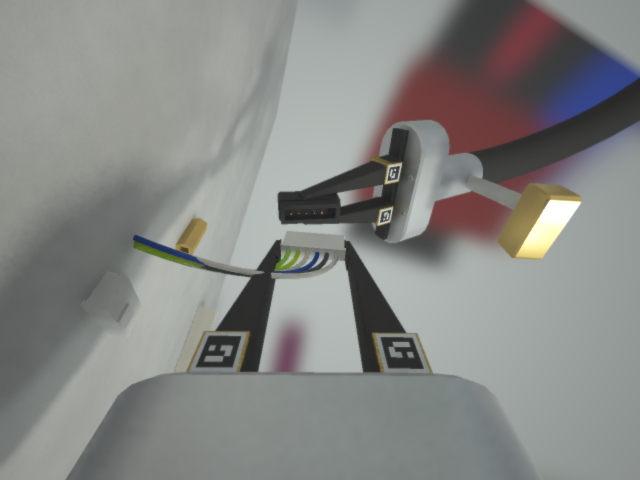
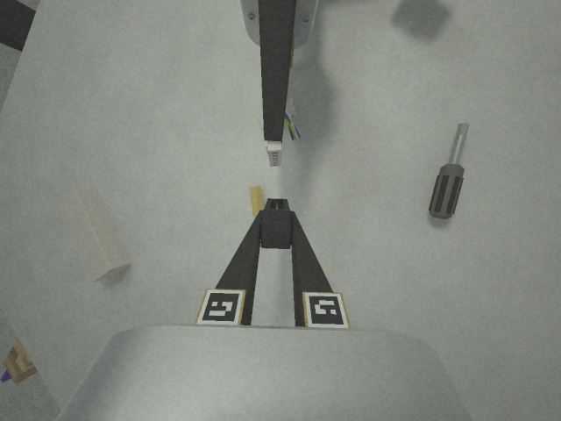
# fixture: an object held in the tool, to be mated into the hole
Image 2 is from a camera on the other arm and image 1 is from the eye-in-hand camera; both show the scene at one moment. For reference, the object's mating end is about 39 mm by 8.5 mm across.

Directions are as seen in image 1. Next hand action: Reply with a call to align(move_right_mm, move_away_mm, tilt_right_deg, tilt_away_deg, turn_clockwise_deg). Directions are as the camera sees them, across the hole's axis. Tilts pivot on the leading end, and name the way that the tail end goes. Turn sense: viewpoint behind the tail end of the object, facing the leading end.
align(0.9, -2.3, 15, -2, 0)
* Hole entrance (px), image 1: [310, 214]
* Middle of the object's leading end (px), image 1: [315, 237]
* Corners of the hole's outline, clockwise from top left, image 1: [284, 209], [336, 207], [335, 218], [285, 220]
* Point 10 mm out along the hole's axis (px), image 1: [312, 220]
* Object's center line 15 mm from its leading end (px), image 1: [312, 252]
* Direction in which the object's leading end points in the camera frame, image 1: [0.10, -0.62, 0.78]
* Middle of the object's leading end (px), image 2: [275, 159]
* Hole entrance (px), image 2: [277, 203]
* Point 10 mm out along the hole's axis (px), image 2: [277, 189]
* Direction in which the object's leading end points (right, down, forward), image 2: [0.06, 1.00, -0.04]
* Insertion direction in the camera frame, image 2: [-0.04, 0.98, 0.20]
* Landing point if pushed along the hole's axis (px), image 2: [273, 203]
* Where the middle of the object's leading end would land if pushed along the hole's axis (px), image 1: [310, 217]
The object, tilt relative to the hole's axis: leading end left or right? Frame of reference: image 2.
Right
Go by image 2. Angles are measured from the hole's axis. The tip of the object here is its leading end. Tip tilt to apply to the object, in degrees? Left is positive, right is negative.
+5°
